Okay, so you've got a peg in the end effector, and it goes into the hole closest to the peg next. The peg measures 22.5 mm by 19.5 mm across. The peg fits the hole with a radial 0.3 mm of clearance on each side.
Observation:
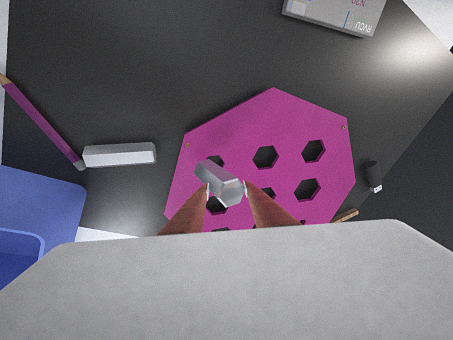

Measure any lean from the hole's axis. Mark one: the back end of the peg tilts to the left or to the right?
right

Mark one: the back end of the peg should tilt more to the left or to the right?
left

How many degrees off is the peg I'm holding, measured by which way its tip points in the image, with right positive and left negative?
-15°

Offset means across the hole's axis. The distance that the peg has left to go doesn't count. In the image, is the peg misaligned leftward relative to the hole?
Yes

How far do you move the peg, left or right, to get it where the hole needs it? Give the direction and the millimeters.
10.8 mm right

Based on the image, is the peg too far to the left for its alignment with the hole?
Yes

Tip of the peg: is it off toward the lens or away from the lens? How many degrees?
Away from the lens, 5°

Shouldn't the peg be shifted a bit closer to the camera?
No
